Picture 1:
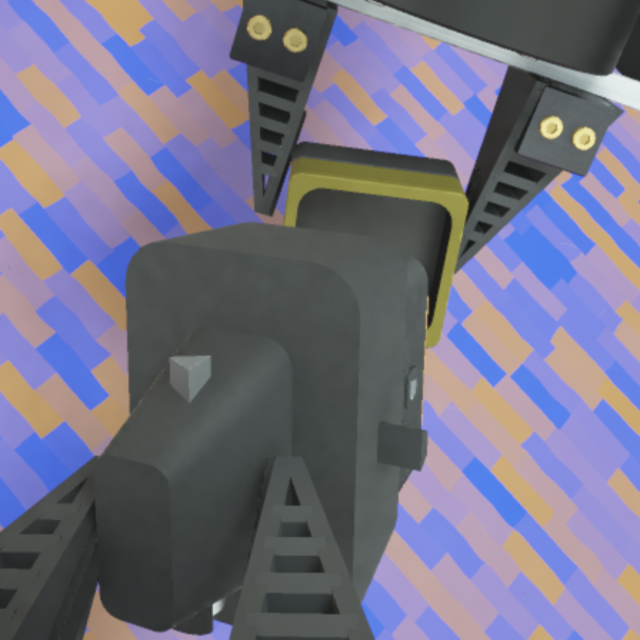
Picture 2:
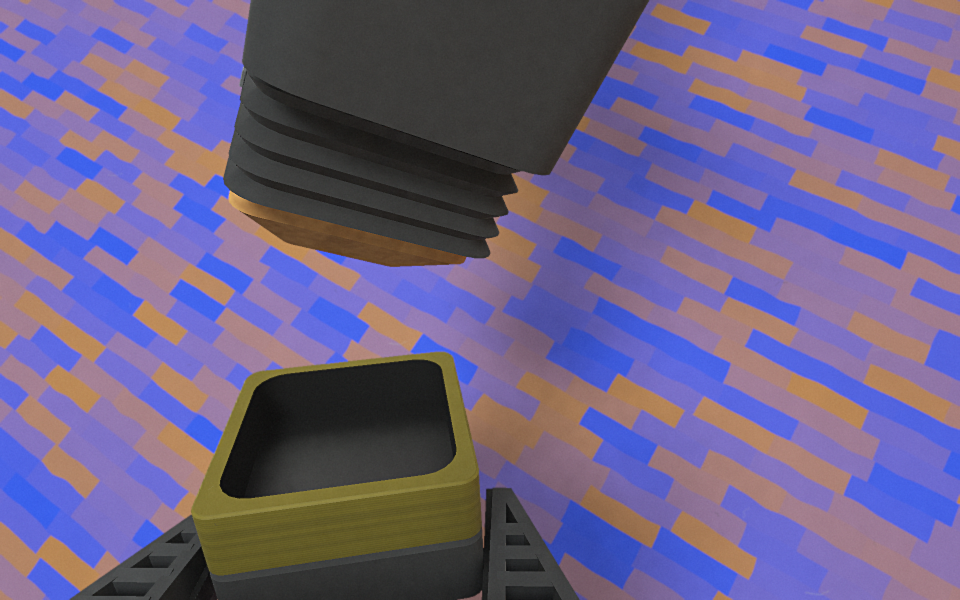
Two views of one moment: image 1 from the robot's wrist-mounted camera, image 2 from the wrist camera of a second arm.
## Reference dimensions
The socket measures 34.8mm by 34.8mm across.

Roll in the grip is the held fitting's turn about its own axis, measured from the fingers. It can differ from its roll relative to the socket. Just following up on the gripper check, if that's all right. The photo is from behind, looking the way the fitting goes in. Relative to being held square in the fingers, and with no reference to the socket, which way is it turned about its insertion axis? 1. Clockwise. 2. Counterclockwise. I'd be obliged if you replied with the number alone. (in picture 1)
1

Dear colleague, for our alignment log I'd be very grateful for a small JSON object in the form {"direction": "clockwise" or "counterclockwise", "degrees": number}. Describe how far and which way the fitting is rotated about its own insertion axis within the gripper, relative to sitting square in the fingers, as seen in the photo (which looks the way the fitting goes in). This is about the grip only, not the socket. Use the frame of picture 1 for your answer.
{"direction": "clockwise", "degrees": 3}

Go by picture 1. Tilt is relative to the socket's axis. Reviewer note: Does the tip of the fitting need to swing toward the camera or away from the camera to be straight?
The tip needs to swing 12° toward the camera.

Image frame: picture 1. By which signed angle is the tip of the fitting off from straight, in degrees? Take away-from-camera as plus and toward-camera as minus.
+12°

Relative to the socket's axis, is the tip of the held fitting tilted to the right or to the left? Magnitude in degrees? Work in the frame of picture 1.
Right, 22°

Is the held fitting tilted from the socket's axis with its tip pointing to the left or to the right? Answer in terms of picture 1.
Right

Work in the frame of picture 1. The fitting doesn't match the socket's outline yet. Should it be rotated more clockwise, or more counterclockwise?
It should be rotated more clockwise.

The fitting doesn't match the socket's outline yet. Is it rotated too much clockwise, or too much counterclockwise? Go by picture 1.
It's rotated too much counterclockwise.
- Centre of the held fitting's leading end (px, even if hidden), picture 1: [357, 338]
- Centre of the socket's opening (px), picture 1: [367, 265]
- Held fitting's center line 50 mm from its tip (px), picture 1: [226, 458]
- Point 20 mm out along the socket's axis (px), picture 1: [370, 308]
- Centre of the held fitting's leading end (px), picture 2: [337, 229]
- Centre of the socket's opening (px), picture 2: [345, 416]
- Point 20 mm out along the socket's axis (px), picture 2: [328, 308]
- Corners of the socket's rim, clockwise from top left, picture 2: [259, 376], [439, 356], [460, 470], [210, 503]
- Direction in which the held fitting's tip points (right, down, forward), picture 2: [-0.38, 0.83, 0.41]
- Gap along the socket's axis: 32.5 mm
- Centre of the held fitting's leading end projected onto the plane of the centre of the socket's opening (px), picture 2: [364, 414]
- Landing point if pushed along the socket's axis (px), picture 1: [354, 263]
